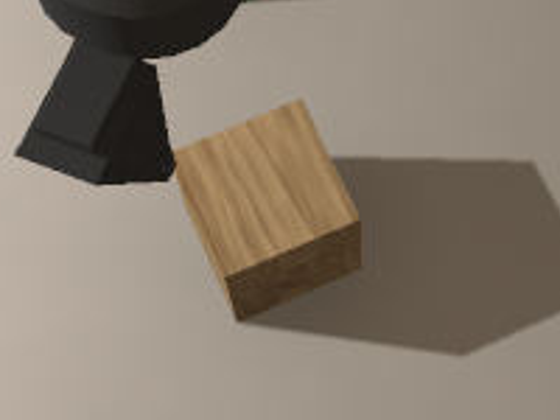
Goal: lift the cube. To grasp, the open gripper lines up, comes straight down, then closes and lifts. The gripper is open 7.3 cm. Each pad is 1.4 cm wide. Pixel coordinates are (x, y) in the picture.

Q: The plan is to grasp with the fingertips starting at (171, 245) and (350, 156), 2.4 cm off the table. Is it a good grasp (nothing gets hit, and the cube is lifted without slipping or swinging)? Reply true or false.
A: true
